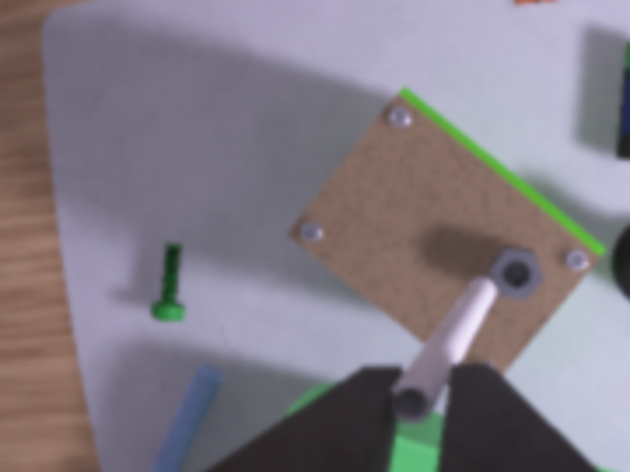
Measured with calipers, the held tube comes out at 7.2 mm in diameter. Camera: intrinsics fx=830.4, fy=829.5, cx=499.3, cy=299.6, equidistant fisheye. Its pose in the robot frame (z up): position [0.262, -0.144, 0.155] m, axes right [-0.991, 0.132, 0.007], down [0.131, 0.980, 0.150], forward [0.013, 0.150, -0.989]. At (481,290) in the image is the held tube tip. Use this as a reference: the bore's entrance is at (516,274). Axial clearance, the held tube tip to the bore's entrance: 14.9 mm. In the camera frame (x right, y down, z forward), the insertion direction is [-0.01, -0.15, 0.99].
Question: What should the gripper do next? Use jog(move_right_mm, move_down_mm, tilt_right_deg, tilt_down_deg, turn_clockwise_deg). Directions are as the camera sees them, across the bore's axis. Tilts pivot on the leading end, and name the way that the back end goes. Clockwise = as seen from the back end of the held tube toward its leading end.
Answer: jog(9.9, -2.5, 6, -3, 0)
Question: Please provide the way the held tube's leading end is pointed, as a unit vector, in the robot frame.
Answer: [-0.11, -0.03, -0.99]
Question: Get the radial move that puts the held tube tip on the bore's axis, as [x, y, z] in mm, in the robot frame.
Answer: [-10.1, -1.2, 0.0]
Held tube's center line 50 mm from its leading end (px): (454,333)
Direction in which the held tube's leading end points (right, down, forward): [0.09, -0.19, 0.98]
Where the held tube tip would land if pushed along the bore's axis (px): (482,283)
